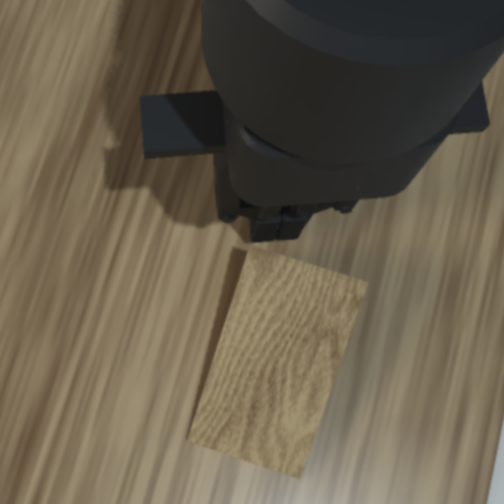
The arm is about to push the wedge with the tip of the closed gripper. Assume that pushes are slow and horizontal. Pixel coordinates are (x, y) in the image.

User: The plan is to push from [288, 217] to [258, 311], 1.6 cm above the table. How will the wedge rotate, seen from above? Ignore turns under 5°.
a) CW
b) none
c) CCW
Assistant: c
